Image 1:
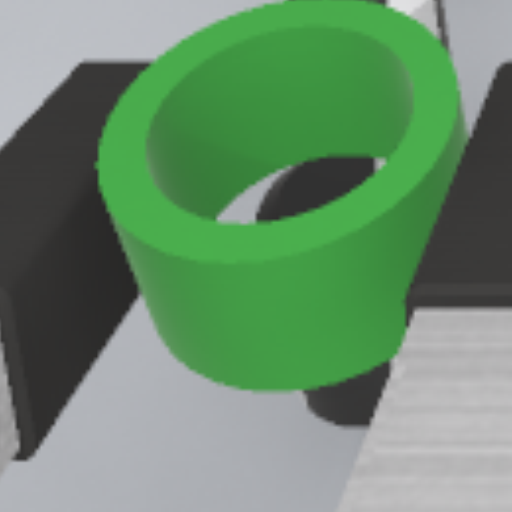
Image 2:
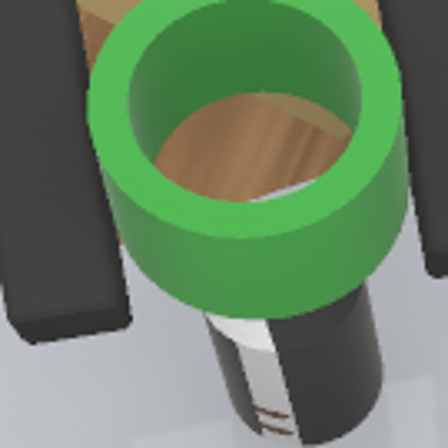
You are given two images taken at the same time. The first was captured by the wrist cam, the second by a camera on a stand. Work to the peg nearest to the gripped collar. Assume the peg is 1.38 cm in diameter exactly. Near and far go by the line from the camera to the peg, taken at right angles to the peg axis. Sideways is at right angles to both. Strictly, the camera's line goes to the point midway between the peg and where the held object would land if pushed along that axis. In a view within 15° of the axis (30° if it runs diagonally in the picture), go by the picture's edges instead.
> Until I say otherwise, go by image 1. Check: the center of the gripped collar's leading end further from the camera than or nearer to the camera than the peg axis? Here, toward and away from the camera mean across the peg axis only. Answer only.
Nearer
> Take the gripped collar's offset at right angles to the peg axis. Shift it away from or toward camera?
Away
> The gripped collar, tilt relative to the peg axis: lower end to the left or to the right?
Right
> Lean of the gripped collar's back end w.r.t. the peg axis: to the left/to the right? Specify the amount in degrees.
2 deg left
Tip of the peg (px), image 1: (341, 193)
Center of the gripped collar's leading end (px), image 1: (319, 248)
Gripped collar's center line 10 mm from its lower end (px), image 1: (294, 159)
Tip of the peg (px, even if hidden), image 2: (276, 264)
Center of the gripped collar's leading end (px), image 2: (261, 188)
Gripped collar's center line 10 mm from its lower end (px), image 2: (250, 127)
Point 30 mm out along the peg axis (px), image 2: (228, 78)
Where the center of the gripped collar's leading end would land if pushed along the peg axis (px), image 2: (263, 196)
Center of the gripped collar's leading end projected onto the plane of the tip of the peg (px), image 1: (322, 260)
